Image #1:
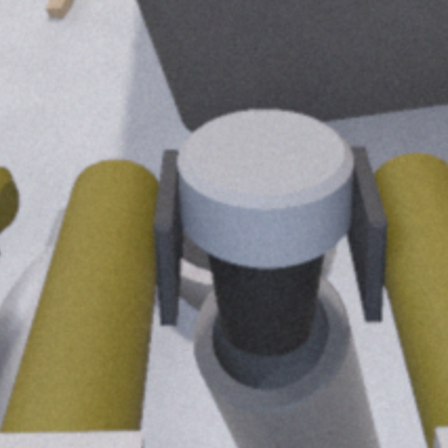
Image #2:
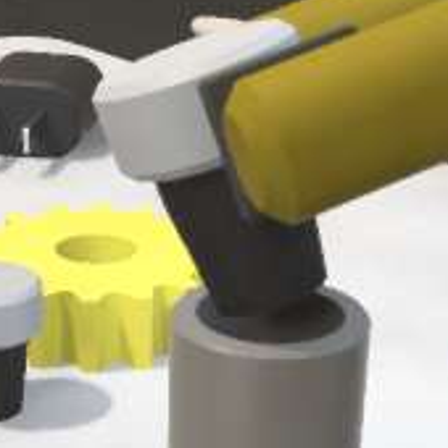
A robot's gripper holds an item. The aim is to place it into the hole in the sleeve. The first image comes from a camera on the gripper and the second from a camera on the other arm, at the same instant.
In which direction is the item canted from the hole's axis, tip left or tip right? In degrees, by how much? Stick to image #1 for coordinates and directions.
15° left
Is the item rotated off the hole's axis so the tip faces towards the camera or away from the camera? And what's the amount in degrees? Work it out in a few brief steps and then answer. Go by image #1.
Tip at [266, 321]
20 mm back along its center line: [265, 179]
If it were straight, that would be at [230, 223]
The difference has a component of 37.0 px away from the camera
At about 7.48 px/mm, that's 37.0 / 7.48 = 4.9 mm
Its tail end leans asin(4.9 / 20) = 14° that way, so its tip points towards the camera
=> 14° towards
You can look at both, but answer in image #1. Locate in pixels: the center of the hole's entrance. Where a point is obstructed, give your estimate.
[269, 329]
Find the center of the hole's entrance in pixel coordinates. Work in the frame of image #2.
[270, 312]
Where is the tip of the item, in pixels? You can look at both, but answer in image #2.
[272, 292]
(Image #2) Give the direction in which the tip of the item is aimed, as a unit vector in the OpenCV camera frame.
[0.32, 0.88, 0.34]
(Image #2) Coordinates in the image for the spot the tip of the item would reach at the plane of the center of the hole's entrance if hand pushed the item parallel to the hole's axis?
[271, 312]
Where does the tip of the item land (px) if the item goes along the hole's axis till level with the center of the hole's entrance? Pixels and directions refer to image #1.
[269, 330]
